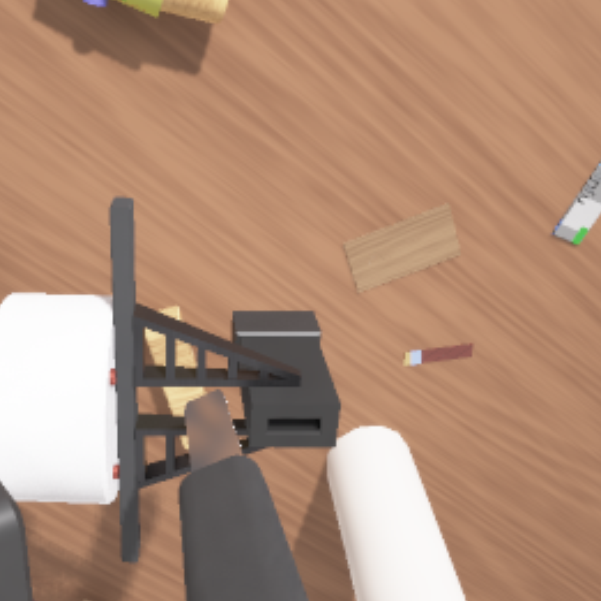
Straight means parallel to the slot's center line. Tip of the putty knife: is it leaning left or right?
Left.
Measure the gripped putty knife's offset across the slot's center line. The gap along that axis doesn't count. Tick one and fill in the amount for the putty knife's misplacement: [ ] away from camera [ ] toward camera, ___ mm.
Toward camera, 17 mm
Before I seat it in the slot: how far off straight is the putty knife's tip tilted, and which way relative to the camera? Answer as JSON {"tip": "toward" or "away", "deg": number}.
{"tip": "away", "deg": 15}
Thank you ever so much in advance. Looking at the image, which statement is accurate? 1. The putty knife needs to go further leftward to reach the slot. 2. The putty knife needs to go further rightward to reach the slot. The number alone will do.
2
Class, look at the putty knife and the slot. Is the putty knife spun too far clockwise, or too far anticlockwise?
anticlockwise
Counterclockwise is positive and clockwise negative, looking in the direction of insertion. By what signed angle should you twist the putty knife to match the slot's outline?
-23°
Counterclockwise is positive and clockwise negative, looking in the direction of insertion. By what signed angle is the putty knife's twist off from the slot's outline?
+23°
